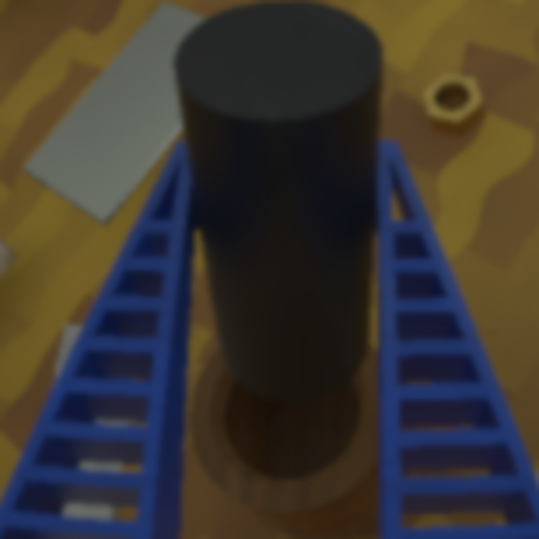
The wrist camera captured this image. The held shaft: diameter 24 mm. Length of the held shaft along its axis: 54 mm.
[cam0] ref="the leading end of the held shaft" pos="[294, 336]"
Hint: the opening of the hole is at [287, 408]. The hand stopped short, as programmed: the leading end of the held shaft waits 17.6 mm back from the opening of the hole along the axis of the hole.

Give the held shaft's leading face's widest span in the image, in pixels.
151 px
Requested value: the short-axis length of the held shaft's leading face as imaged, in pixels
121 px
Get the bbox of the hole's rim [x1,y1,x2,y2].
[220, 341, 357, 477]
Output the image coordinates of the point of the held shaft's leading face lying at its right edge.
[370, 341]
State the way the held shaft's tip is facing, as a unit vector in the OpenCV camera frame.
[-0.01, 0.72, 0.70]
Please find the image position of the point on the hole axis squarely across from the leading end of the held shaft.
[254, 378]
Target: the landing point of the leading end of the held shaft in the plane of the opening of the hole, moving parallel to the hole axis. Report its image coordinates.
[322, 371]
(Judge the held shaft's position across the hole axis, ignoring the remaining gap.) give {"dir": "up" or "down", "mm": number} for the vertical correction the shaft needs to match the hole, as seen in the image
{"dir": "down", "mm": 6.5}
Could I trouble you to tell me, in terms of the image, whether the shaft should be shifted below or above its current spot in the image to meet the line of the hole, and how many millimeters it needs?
Below, 6.5 mm
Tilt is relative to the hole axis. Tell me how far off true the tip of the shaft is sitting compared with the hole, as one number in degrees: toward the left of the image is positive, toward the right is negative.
13°
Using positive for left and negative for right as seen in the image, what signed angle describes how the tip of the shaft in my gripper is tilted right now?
13°
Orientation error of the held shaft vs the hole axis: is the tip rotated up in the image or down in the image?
Down
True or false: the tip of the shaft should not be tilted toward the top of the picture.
False
